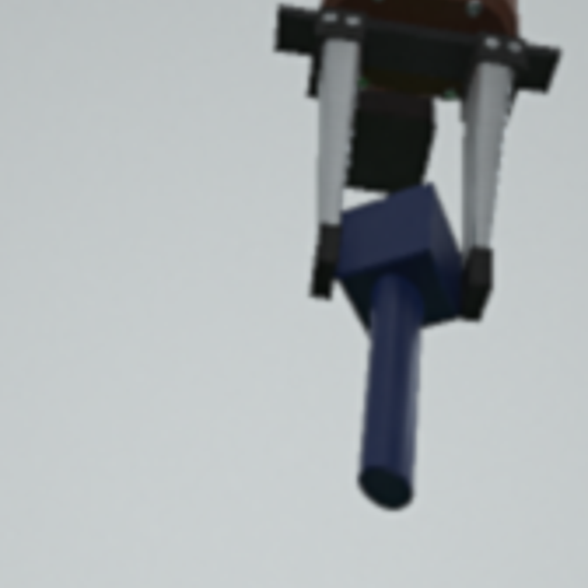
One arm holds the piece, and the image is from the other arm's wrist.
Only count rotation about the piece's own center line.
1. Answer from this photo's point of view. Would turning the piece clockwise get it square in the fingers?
yes
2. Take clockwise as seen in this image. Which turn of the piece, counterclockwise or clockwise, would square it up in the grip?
clockwise
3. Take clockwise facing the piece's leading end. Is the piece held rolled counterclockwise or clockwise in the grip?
counterclockwise
